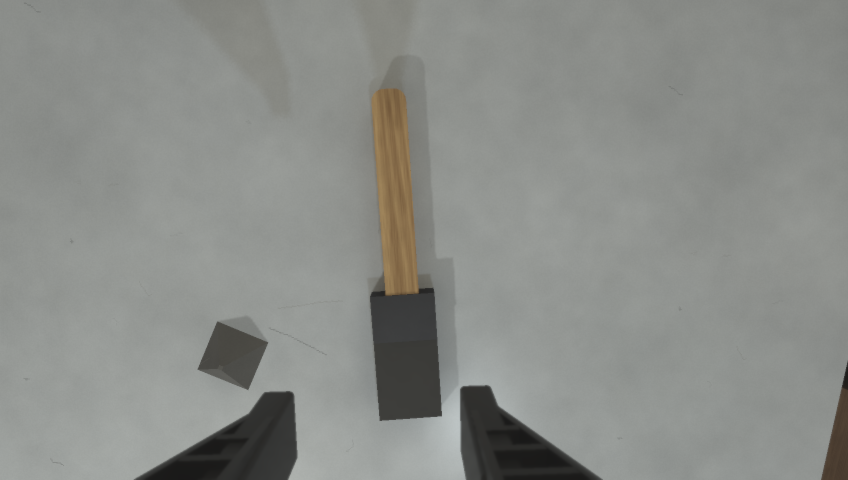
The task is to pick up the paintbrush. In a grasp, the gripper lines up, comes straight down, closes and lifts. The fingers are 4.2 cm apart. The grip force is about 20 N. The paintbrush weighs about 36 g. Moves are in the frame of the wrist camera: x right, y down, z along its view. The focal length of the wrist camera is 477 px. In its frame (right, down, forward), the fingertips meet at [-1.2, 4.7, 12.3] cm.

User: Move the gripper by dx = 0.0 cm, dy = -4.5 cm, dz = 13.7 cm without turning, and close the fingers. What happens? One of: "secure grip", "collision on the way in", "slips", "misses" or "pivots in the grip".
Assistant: secure grip
